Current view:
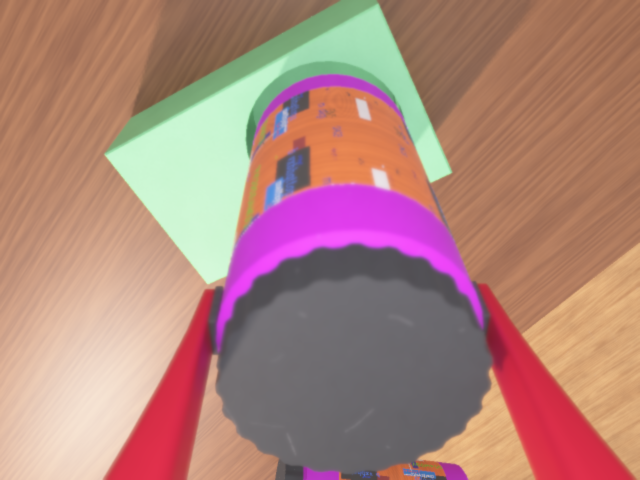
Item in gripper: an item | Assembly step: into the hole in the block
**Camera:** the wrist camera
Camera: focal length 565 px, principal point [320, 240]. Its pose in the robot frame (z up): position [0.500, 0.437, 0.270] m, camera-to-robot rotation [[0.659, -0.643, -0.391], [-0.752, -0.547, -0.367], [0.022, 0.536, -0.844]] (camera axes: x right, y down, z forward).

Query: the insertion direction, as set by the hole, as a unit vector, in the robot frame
[0.00, 0.00, -1.00]
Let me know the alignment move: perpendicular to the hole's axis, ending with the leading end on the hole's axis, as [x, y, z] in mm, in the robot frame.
[-1.2, 1.4, 0.0]
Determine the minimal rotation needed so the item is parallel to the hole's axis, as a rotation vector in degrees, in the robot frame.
[0, 0, 0]
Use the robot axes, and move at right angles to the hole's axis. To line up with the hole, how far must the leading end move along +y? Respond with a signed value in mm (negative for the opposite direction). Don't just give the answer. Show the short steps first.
Move right ≈ -1.8 mm, along [0.72, -0.69, 0.00]
Move farther from the camera ≈ -0.2 mm, along [-0.69, -0.72, 0.00]
y: -1.8 × -0.69 + -0.2 × -0.72 = 1.4 mm
Answer: 1.4
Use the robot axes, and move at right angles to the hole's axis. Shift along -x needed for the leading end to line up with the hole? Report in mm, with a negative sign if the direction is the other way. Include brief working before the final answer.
Move right ≈ -1.8 mm, along [0.72, -0.69, 0.00]
Move farther from the camera ≈ -0.2 mm, along [-0.69, -0.72, 0.00]
x: -1.8 × 0.72 + -0.2 × -0.69 = -1.2 mm
Answer: 1.2
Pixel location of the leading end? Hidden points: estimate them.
[331, 149]
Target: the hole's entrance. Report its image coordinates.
[326, 142]
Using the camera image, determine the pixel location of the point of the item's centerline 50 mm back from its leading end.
[337, 209]
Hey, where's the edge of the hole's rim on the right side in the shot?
[406, 134]
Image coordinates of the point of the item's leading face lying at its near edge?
[325, 78]
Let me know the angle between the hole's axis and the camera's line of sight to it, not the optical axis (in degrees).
23 degrees
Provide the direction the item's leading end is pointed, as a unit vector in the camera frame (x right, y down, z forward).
[-0.02, -0.54, 0.84]
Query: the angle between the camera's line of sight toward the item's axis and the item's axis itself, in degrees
23 degrees
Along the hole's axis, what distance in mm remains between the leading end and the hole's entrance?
7.5 mm
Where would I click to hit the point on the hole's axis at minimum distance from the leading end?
[326, 149]
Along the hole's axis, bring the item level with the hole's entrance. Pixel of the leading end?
[330, 142]
